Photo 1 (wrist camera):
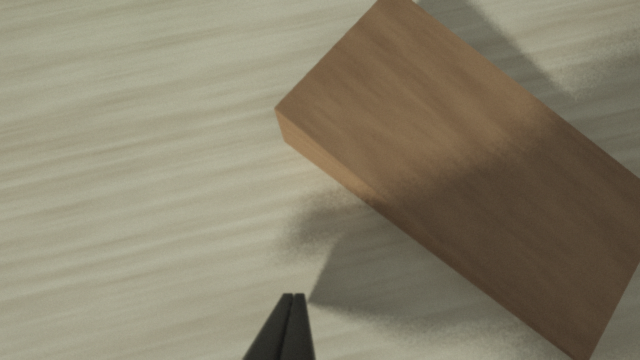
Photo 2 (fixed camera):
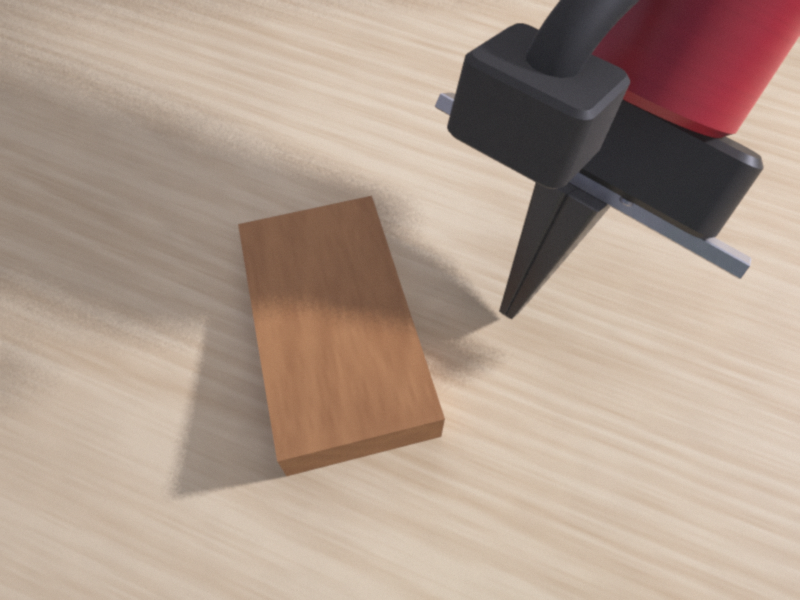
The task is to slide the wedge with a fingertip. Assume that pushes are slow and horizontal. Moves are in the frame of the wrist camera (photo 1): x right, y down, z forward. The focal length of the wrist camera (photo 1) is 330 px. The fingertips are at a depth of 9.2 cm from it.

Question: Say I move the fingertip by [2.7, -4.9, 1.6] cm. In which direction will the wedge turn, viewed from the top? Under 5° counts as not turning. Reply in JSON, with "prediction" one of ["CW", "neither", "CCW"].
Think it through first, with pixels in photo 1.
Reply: The push goes from [294, 307] to [381, 138].
In photo 1, it goes mostly up.
The center of mass is at [434, 138].
The push's line passes left of the center of mass.
Pushing up, left of the center of mass, turns it clockwise.
Answer: {"prediction": "CW"}
